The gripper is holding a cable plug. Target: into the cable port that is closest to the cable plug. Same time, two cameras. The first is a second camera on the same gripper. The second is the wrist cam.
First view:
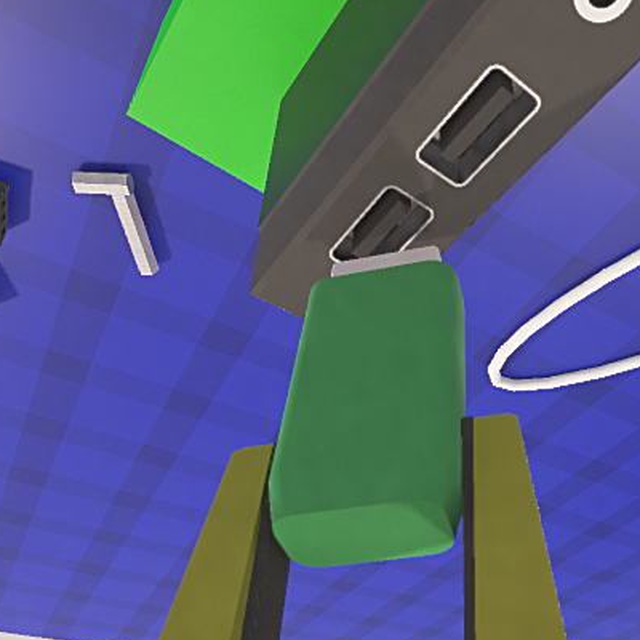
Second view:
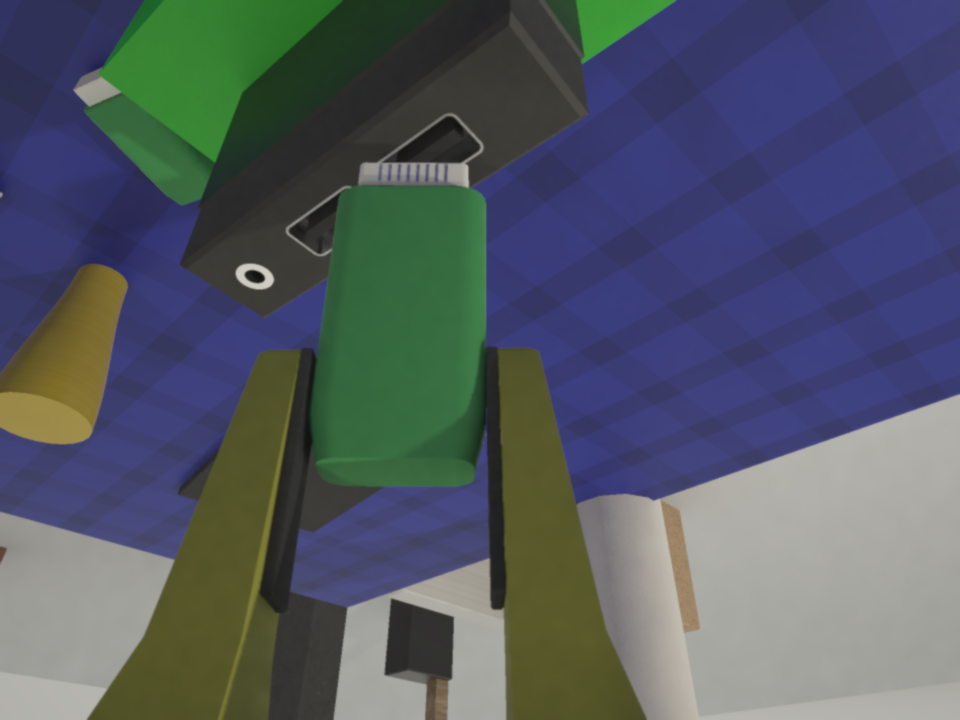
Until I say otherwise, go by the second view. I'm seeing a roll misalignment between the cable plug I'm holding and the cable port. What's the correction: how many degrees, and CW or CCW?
39° CCW
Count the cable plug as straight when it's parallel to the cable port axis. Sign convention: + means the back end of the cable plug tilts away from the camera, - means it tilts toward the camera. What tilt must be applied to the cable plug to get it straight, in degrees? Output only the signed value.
-8
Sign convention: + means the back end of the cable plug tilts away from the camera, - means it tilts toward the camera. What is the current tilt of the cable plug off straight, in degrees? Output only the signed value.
+8
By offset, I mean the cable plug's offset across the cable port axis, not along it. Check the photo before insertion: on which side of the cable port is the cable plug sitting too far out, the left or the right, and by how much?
The left, 1.6 mm
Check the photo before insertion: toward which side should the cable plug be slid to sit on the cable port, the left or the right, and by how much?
The right, 1.6 mm
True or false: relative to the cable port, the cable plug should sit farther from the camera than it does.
True
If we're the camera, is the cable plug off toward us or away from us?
toward us
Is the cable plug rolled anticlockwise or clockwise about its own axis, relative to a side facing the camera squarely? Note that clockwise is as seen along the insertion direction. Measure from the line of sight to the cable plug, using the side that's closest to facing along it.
Anticlockwise
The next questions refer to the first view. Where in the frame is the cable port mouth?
(380, 234)
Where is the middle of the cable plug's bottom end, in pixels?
(390, 274)
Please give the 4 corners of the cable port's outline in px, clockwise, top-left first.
(390, 185), (434, 213), (371, 278), (329, 255)
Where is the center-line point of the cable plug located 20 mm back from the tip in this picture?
(382, 362)
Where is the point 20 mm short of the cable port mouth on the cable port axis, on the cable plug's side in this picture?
(377, 328)
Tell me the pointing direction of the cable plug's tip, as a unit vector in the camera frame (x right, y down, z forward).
[-0.01, -0.74, 0.67]
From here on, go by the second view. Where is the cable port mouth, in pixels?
(427, 158)
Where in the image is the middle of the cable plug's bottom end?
(415, 179)
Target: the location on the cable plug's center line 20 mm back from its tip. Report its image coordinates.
(408, 284)
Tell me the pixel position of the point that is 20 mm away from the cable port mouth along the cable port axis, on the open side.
(420, 242)
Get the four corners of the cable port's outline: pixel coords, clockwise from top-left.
(373, 167), (450, 112), (483, 148), (407, 198)
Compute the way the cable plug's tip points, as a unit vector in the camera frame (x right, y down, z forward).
[0.00, -0.87, 0.49]
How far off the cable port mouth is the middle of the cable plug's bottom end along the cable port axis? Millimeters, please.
7.6 mm
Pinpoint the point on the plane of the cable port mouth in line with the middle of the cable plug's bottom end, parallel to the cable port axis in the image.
(419, 149)
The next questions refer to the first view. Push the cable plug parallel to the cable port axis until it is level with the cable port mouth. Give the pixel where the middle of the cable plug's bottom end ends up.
(391, 241)
